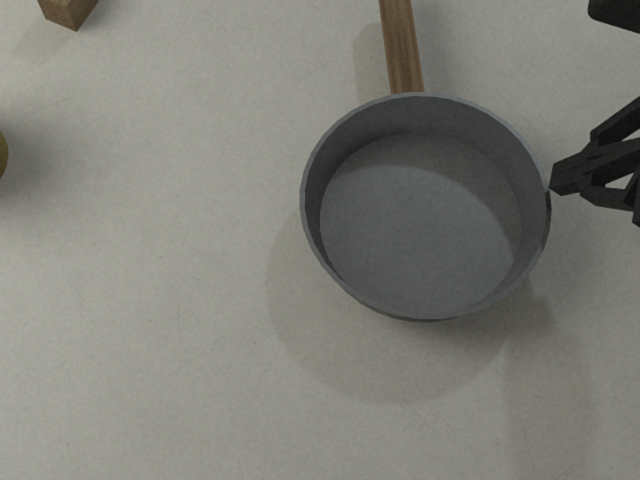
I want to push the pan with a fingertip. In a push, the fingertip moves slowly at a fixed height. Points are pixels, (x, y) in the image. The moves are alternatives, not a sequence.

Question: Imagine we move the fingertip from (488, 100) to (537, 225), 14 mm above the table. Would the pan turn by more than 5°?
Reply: Yes.

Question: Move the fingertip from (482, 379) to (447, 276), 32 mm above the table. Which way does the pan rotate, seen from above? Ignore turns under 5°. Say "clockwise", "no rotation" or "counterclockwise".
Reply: no rotation

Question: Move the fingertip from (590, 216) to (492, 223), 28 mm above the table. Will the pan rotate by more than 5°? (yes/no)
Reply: yes

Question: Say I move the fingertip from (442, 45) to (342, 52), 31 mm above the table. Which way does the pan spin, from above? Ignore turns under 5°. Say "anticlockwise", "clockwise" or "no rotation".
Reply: anticlockwise

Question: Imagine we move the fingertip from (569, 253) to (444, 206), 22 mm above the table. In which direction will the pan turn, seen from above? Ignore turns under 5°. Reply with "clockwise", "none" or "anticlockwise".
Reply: none

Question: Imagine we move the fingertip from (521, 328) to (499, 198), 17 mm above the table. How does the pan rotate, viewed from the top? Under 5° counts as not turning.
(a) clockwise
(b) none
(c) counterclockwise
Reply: c
